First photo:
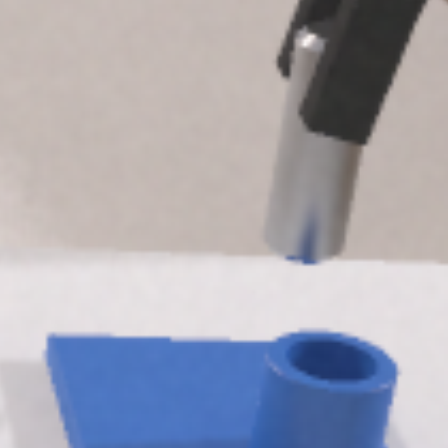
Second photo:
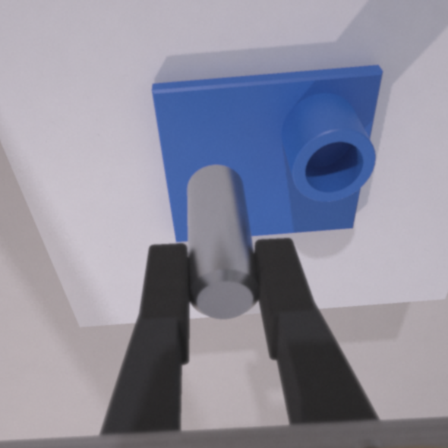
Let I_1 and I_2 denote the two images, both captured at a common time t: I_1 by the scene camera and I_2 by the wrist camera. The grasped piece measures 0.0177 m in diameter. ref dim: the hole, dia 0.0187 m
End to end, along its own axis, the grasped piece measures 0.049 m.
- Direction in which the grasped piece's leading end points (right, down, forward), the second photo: [-0.05, -0.72, 0.69]
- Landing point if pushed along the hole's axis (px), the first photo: (296, 275)
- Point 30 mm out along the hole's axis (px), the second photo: (357, 226)
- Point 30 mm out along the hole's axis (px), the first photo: (357, 225)
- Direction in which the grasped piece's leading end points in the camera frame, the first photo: [-0.08, 0.85, 0.53]
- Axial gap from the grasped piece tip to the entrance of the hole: 6 mm
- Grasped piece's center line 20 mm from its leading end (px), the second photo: (218, 226)
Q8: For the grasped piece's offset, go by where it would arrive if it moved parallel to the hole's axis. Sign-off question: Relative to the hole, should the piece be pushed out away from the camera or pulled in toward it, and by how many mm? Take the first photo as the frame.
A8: In toward the camera, 37 mm
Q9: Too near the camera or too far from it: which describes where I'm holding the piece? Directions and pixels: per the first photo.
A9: Too far from it.
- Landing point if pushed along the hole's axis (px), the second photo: (214, 175)
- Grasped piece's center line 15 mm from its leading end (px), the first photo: (313, 185)
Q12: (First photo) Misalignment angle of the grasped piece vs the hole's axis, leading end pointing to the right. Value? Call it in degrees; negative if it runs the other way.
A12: 0.0
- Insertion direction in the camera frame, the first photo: [-0.08, 0.85, 0.53]
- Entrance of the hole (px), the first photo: (332, 360)
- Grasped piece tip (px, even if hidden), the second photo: (215, 186)
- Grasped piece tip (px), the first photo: (301, 249)
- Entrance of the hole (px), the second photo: (334, 168)
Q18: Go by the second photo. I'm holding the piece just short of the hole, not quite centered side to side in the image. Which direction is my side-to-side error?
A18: Leftward.
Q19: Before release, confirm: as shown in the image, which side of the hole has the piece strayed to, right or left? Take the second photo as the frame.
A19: Left
